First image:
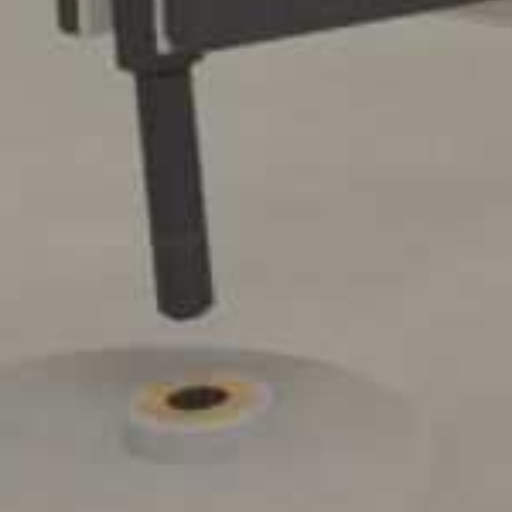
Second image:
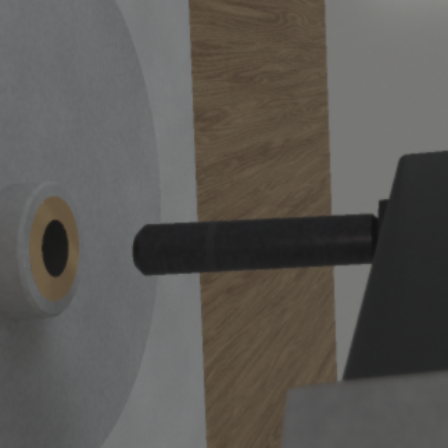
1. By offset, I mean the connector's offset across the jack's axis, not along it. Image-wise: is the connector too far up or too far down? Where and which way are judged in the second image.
Too far down

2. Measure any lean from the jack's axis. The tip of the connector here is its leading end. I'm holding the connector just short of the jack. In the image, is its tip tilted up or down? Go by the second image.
Up

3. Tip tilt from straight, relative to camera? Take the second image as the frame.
2° toward the camera.

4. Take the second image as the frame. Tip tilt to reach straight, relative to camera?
2° away from the camera.

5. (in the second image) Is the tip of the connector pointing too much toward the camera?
Yes
